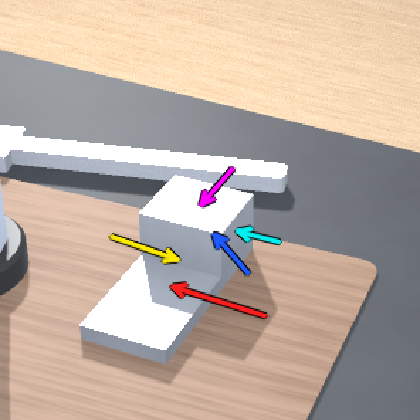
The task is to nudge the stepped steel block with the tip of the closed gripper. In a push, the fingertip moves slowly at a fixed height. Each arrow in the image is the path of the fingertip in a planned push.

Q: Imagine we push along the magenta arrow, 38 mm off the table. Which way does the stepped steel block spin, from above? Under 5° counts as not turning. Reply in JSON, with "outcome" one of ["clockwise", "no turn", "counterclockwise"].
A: {"outcome": "no turn"}
